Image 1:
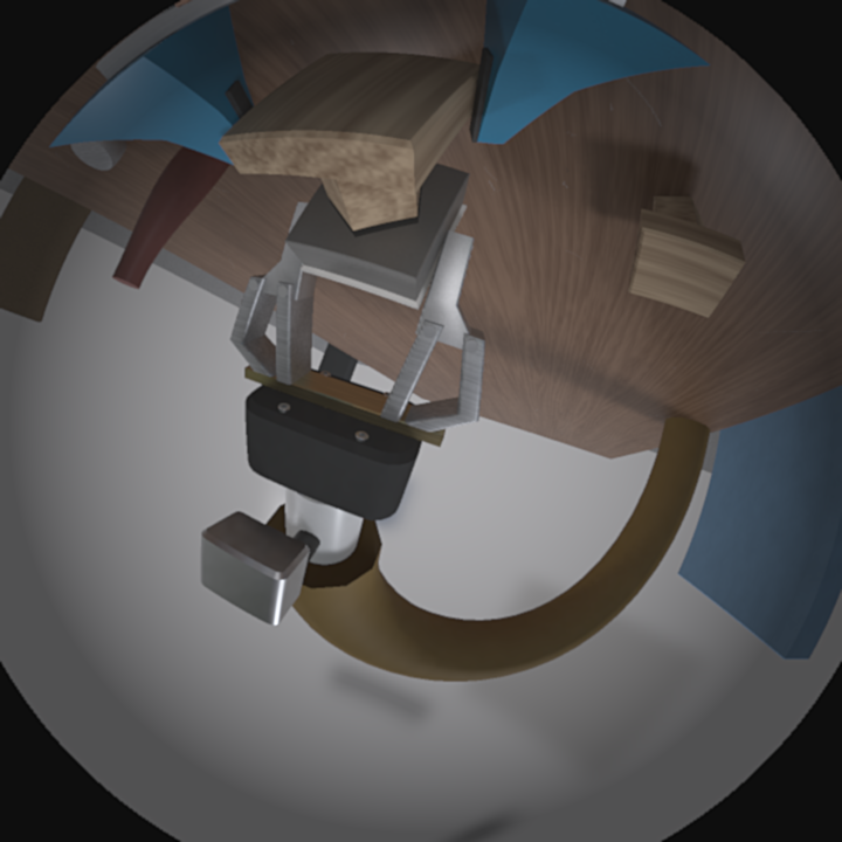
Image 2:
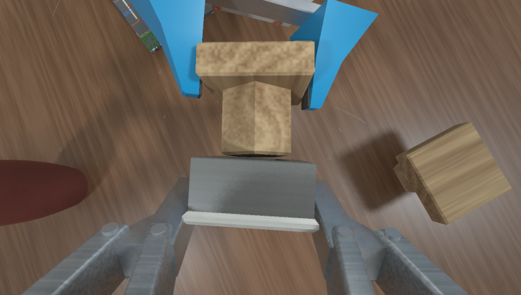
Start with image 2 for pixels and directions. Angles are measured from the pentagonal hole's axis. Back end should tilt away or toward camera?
toward
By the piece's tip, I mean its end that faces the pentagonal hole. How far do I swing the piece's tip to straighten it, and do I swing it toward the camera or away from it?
4°, away from the camera
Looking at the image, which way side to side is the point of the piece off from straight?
Right
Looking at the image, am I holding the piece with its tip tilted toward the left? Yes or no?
No
